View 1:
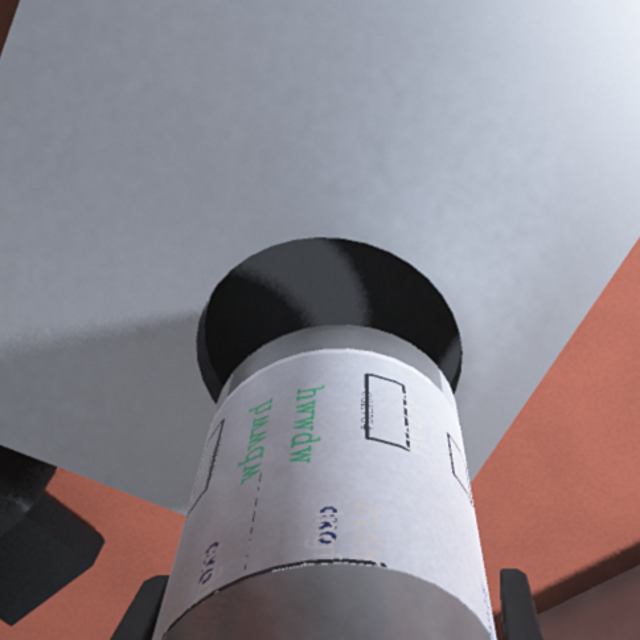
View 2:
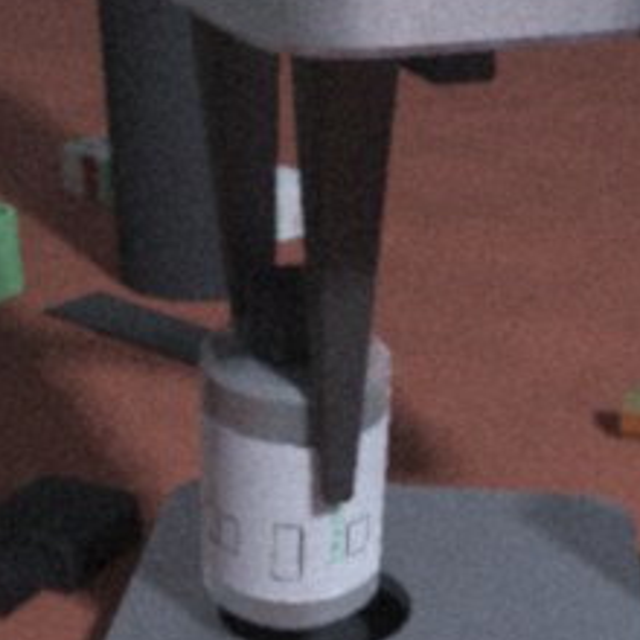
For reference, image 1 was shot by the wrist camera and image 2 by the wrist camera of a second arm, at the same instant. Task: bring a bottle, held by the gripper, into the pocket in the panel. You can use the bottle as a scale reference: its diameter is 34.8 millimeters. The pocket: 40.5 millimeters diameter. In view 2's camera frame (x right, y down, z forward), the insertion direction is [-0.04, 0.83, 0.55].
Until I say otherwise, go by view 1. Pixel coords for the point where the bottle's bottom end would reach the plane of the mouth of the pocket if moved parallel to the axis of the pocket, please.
(343, 389)
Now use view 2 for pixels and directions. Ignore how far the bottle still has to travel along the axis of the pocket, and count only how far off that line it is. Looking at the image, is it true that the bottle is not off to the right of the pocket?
Yes
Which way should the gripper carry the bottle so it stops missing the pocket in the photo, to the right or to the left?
It should carry it to the right.
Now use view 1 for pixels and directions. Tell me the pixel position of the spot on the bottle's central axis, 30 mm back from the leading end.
(330, 596)
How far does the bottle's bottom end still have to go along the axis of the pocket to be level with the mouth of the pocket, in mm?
7.2 mm
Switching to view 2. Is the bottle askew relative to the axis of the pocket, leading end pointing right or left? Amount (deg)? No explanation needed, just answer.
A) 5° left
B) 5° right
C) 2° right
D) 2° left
D
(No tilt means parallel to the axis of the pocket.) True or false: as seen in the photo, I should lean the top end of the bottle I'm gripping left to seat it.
True
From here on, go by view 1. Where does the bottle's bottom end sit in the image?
(337, 420)
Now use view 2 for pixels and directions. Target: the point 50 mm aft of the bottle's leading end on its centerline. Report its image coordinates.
(295, 356)
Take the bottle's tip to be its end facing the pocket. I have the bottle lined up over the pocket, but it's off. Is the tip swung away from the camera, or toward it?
Away from the camera.
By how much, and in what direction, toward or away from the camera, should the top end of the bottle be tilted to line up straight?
5° away from the camera
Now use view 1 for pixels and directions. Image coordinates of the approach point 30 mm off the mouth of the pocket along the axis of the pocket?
(294, 506)
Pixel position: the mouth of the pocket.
(330, 356)
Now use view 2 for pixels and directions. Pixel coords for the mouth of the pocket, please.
(314, 603)
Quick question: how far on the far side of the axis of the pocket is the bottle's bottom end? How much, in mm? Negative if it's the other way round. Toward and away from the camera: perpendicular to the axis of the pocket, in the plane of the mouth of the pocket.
-3.8
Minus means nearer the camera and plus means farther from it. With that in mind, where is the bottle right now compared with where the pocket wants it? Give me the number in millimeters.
-3.8 mm
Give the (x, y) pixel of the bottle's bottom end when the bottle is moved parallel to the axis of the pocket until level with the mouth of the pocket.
(290, 613)
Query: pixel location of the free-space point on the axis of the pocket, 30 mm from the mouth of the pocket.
(313, 471)
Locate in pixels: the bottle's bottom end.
(290, 582)
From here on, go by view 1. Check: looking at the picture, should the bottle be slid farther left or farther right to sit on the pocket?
Farther left
